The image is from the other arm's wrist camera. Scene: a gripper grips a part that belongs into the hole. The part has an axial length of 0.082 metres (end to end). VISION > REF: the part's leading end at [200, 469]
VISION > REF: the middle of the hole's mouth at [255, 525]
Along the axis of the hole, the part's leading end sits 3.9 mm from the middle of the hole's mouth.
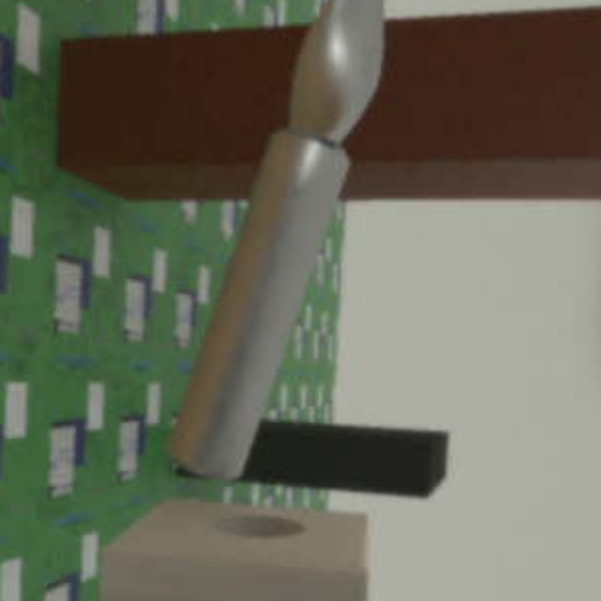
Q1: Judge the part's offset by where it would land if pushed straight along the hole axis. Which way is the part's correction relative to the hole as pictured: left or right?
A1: Right

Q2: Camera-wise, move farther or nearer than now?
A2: Nearer

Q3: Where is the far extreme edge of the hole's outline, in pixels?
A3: [254, 515]

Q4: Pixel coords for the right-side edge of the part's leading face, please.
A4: [230, 480]

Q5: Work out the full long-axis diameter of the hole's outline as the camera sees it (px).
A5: 99

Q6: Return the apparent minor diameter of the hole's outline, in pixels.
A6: 22

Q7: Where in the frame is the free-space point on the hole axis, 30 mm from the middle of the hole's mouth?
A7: [270, 220]

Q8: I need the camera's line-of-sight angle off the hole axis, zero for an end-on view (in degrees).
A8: 77

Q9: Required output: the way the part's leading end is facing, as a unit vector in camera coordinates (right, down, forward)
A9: [-0.33, 0.94, 0.12]

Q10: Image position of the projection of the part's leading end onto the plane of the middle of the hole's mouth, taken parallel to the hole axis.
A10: [199, 504]
